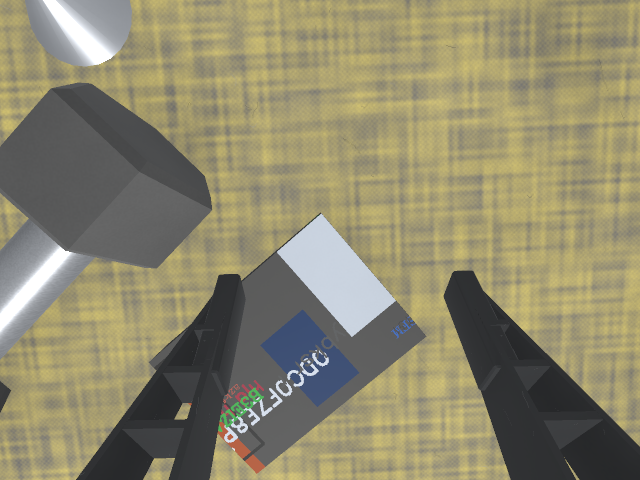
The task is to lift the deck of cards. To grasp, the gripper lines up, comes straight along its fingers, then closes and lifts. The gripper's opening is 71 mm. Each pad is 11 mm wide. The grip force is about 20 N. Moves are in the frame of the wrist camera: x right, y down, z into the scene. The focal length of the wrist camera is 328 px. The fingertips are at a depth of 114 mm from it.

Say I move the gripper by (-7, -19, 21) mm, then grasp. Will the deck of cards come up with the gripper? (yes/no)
no

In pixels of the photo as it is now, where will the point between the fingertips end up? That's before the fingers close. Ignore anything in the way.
(324, 231)

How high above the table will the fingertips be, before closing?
15 mm

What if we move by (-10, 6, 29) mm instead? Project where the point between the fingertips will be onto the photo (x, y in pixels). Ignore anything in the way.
(316, 291)

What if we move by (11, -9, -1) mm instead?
(376, 260)
